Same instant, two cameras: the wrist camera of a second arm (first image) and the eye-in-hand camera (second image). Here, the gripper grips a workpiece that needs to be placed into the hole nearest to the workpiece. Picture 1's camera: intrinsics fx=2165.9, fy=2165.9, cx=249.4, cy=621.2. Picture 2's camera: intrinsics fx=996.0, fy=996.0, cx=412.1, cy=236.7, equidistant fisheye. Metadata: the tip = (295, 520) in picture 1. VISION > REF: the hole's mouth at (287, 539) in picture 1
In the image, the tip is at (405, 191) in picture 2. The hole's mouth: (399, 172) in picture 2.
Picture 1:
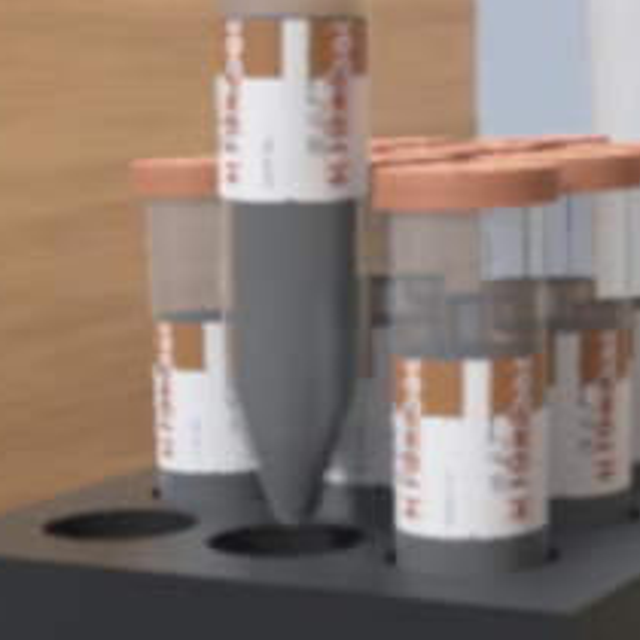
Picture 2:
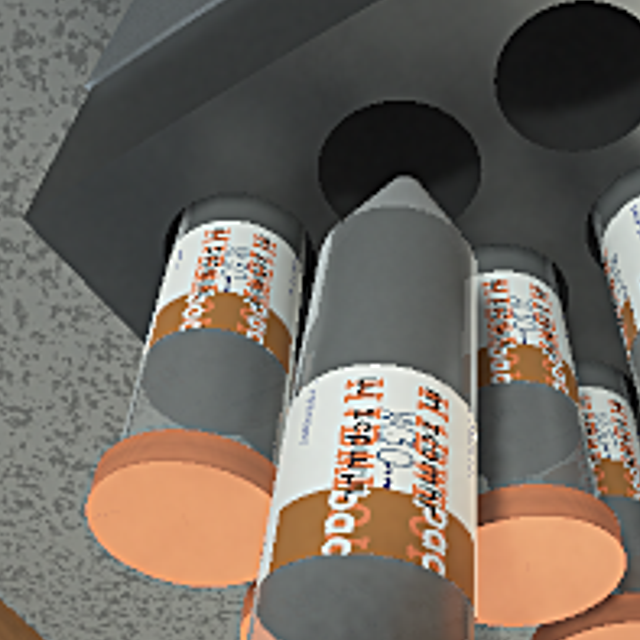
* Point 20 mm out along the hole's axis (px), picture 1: (283, 414)
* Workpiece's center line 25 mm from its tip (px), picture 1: (295, 364)
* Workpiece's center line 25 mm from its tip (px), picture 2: (395, 292)
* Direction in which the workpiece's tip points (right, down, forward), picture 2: [0.05, -0.59, 0.80]
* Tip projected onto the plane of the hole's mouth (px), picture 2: (404, 182)
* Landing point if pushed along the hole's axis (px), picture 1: (296, 536)

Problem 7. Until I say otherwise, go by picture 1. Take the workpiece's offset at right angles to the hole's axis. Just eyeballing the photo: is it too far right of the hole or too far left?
It's too far right.

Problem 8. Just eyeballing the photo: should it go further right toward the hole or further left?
It should go further left.

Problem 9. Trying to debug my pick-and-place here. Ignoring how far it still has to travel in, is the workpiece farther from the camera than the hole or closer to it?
Farther

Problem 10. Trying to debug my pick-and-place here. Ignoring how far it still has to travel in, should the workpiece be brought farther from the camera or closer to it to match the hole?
Closer

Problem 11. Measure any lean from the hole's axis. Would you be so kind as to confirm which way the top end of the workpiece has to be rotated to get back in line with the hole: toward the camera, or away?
Away

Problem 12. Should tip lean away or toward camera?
toward

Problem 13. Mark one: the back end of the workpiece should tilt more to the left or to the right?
left

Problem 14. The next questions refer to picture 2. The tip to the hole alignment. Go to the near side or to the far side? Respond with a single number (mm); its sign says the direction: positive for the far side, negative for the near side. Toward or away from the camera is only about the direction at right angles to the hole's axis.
-2.0

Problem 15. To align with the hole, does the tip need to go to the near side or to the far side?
Near side
